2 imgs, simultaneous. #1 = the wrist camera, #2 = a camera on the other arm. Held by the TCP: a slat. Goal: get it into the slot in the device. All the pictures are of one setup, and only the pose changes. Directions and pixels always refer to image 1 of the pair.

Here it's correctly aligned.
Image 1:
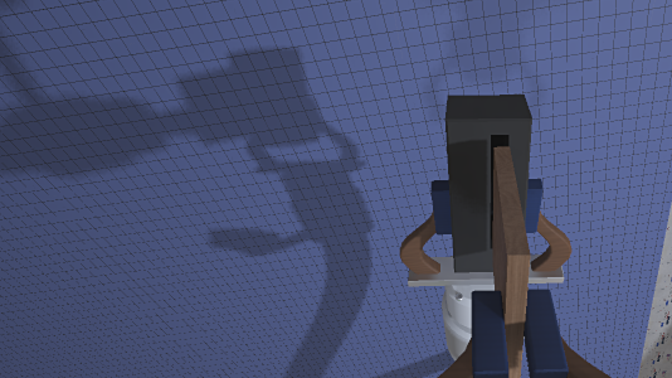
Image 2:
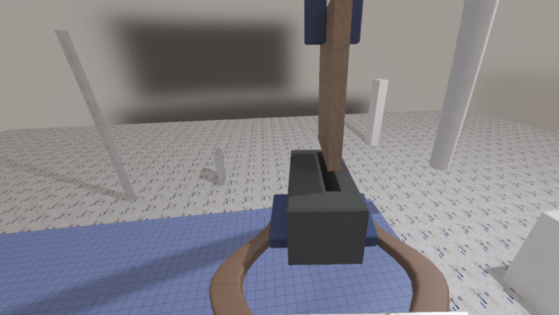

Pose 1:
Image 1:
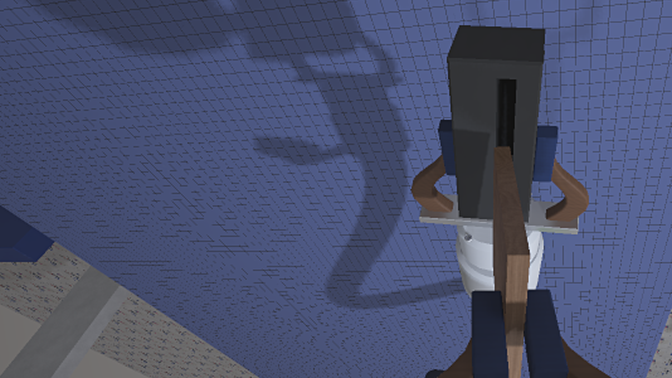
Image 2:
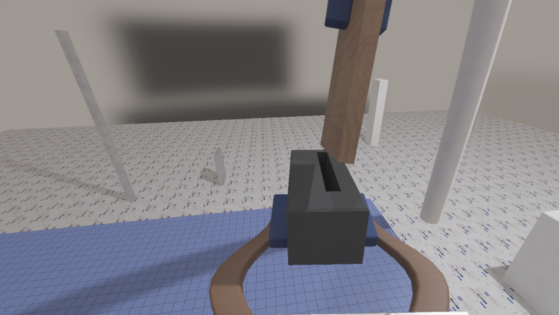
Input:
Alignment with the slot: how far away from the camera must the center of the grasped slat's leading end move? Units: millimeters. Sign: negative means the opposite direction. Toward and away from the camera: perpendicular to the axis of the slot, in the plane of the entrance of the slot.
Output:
-21
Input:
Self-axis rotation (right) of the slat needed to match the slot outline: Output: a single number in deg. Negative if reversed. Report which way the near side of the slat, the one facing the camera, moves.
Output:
0
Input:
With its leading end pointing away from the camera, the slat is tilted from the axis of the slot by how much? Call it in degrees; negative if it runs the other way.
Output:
12
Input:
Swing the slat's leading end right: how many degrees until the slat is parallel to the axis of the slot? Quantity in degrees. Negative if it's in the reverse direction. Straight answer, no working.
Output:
8
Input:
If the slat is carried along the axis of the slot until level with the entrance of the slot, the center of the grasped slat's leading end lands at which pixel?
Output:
[503, 184]
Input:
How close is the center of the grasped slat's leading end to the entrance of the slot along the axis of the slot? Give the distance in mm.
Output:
17 mm

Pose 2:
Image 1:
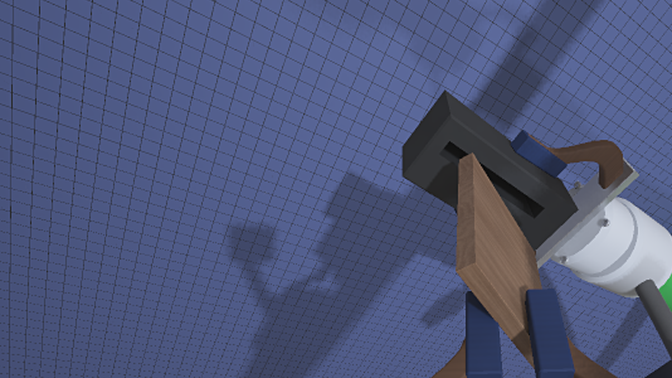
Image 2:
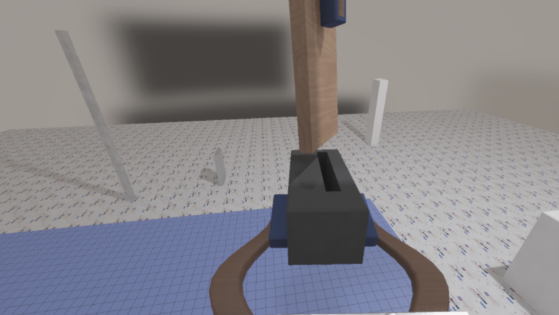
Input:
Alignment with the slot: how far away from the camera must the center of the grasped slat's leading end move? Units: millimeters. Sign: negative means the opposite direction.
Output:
-3
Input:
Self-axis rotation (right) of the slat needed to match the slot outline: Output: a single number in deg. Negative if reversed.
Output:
-21
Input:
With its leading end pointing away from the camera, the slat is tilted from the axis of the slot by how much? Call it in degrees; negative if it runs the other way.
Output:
3
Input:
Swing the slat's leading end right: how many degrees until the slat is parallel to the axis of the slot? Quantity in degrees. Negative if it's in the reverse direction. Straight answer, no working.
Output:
-6
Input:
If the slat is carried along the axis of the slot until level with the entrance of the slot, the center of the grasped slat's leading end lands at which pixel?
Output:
[493, 189]
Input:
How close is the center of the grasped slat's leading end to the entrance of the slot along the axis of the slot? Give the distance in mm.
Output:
17 mm

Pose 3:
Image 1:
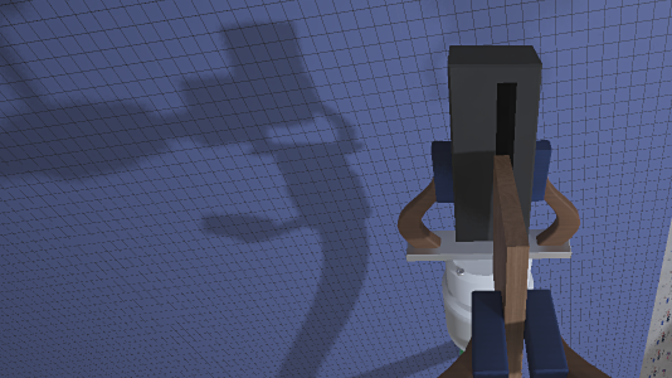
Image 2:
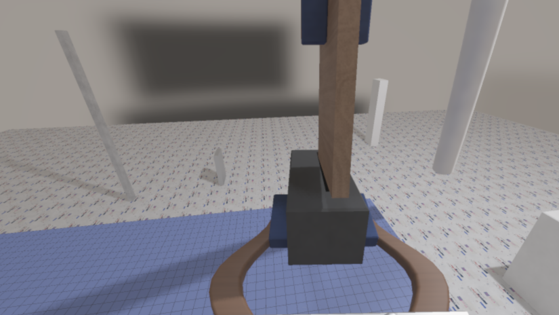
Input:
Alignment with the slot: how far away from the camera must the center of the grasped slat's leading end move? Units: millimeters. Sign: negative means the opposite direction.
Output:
-26
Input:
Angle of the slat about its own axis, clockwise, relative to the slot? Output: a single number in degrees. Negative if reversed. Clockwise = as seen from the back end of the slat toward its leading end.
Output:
0
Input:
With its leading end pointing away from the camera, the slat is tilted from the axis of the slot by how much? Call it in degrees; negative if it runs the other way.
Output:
5
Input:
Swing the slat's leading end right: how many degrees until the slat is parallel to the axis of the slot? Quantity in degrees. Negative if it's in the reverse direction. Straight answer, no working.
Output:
1
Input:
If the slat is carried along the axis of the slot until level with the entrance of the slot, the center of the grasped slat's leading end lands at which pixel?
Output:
[499, 207]
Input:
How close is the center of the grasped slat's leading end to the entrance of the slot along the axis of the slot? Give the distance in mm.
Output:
9 mm

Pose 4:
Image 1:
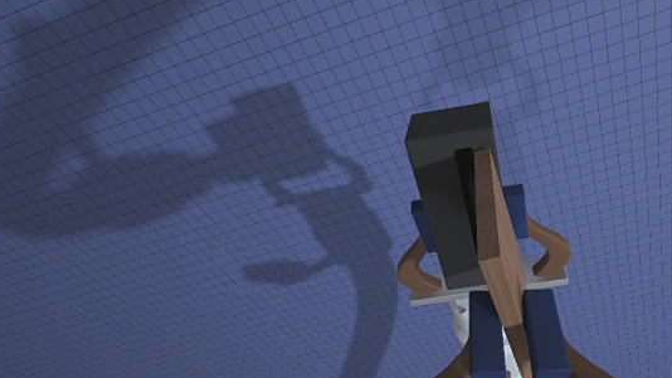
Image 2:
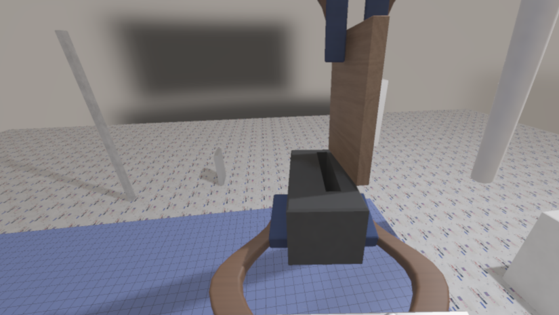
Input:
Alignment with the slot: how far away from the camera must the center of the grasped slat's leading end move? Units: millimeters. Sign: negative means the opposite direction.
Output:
1
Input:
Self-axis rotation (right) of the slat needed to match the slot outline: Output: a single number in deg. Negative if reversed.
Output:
7
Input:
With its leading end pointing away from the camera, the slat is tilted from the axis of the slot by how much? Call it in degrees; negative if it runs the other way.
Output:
0
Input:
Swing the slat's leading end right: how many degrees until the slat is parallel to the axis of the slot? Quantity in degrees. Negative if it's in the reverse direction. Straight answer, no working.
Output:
0
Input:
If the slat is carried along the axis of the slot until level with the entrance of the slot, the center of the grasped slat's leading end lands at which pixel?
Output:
[499, 206]
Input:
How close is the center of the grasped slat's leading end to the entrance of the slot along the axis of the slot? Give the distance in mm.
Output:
2 mm
